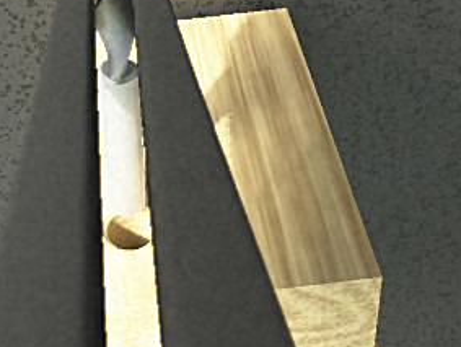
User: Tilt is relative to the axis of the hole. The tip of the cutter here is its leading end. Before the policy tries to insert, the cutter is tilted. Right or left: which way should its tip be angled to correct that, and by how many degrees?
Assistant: Right, 3 degrees
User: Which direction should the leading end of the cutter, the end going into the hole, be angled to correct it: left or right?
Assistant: right
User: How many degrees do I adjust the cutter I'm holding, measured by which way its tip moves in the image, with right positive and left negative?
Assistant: 3°
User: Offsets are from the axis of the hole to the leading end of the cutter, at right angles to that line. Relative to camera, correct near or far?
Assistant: Near
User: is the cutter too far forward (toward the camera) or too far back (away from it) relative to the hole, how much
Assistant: too far back, 2.4 mm
